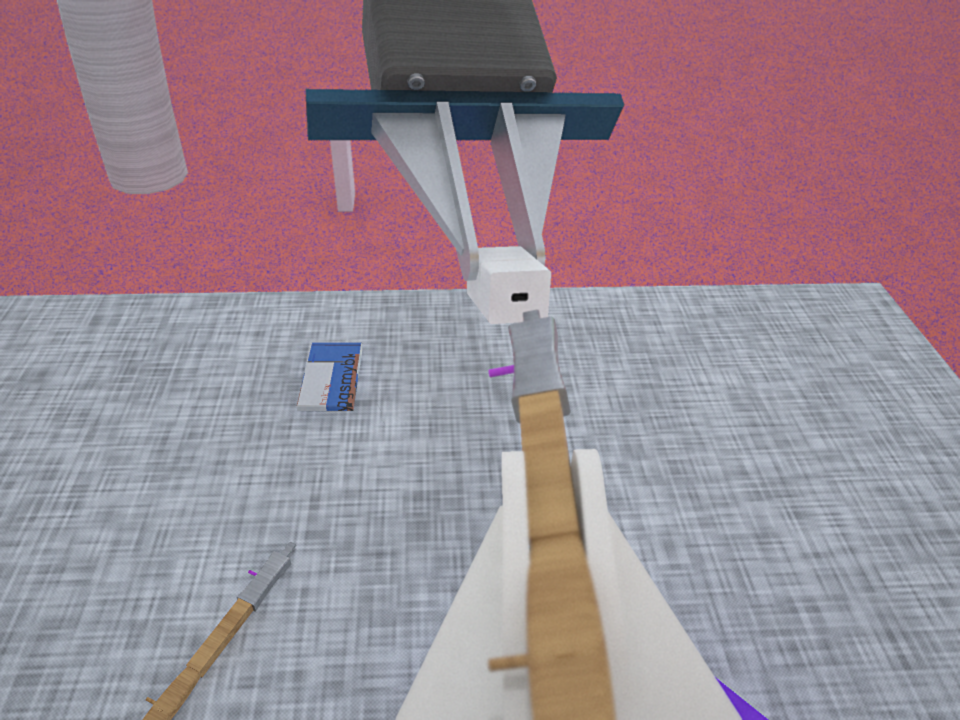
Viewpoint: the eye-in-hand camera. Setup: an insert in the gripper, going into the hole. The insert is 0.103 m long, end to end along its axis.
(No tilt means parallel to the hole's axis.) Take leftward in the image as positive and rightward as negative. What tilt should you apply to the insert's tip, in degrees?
15°

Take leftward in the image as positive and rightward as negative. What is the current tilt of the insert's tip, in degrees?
-15°

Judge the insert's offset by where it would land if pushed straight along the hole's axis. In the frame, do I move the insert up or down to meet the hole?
down

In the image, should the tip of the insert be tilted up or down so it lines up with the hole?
down

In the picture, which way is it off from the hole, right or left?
left

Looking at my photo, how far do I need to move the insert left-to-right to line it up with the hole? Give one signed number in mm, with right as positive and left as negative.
+6 mm

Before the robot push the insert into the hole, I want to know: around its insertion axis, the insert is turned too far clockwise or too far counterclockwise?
Too far counterclockwise

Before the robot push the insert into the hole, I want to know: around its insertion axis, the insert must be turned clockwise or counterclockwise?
Clockwise

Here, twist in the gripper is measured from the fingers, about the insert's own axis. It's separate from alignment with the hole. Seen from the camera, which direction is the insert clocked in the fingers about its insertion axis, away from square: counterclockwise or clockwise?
counterclockwise

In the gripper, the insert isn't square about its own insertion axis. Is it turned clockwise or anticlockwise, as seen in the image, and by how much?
anticlockwise, 10°
